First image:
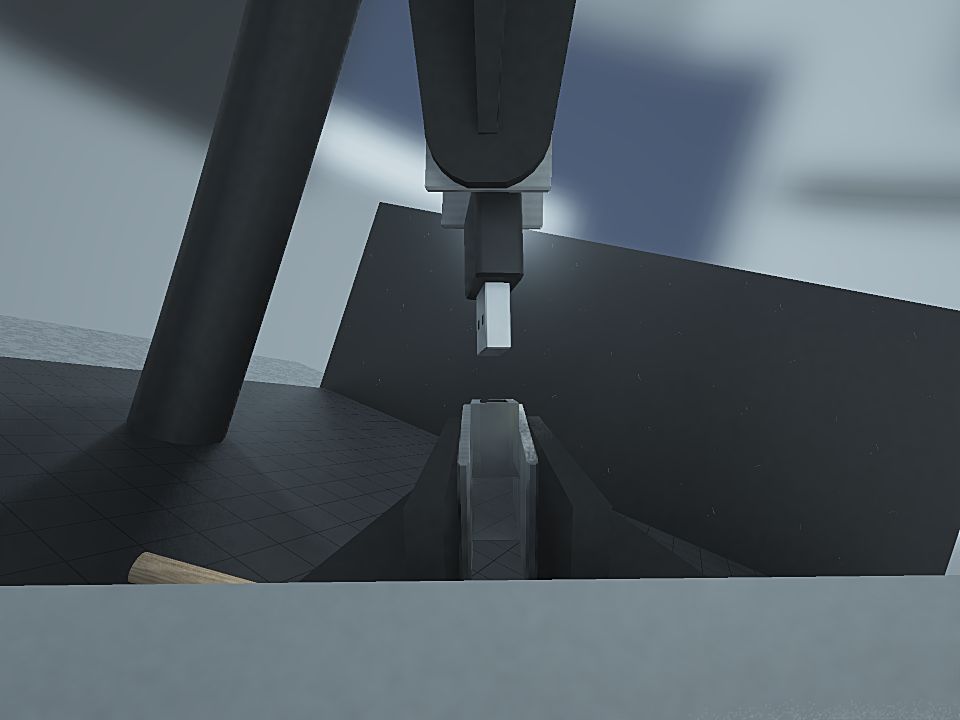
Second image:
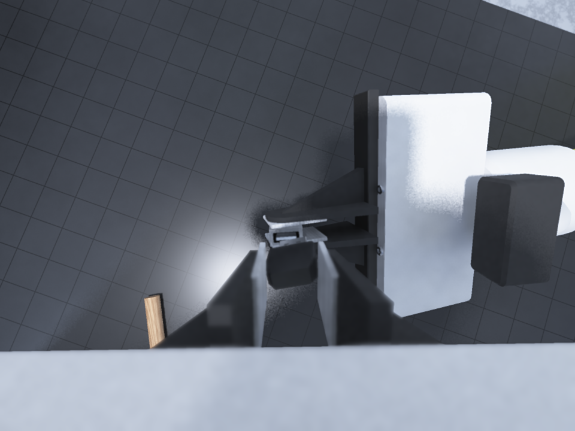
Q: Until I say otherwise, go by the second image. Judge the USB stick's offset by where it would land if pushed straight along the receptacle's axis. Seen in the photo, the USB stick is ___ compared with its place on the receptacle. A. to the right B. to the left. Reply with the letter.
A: A
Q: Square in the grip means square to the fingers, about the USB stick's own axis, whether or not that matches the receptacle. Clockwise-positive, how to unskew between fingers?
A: +12°
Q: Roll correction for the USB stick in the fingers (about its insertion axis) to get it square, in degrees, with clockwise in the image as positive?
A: 12°
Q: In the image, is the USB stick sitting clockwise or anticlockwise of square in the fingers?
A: anticlockwise
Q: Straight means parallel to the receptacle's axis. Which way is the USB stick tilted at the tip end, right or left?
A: Right
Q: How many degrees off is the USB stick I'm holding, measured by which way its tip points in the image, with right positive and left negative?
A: 4°
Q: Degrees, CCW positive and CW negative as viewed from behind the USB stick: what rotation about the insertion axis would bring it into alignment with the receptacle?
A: -8°
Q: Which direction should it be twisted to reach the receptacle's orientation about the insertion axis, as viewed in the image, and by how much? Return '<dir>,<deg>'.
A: clockwise,8
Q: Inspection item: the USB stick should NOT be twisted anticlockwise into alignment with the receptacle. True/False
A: True
